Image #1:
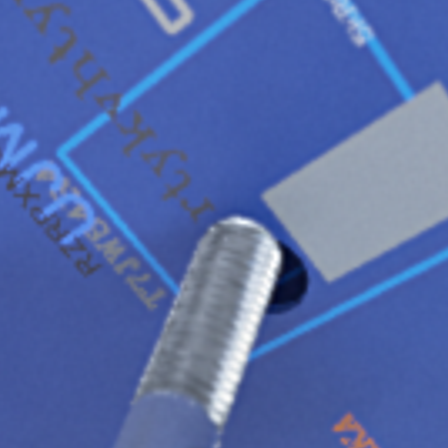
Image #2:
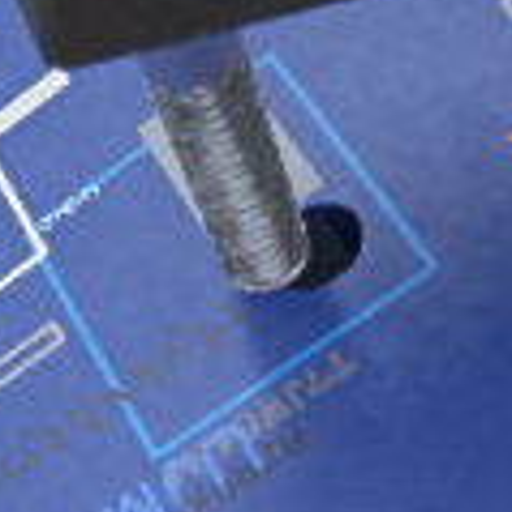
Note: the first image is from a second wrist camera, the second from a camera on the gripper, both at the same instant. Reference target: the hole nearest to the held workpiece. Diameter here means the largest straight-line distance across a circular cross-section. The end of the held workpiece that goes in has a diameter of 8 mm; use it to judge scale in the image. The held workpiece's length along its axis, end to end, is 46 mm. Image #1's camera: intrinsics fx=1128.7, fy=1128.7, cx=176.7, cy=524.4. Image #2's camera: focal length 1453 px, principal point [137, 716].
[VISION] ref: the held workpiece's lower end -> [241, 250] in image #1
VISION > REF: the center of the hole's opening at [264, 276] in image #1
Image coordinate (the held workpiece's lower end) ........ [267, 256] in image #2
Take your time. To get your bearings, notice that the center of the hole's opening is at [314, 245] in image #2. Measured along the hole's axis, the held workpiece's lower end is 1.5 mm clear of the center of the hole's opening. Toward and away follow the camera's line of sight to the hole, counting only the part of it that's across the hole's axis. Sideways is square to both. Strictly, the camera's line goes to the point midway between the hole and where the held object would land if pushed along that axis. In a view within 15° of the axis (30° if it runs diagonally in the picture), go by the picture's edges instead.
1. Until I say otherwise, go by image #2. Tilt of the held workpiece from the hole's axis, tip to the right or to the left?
Left
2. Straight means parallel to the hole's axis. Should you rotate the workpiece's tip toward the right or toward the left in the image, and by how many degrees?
Toward the right, 6°
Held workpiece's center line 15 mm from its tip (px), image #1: [201, 355]
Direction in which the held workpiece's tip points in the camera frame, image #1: [0.27, -0.76, 0.59]
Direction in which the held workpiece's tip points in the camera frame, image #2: [0.31, 0.35, 0.88]
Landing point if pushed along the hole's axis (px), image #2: [272, 266]
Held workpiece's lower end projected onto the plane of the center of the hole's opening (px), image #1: [246, 242]
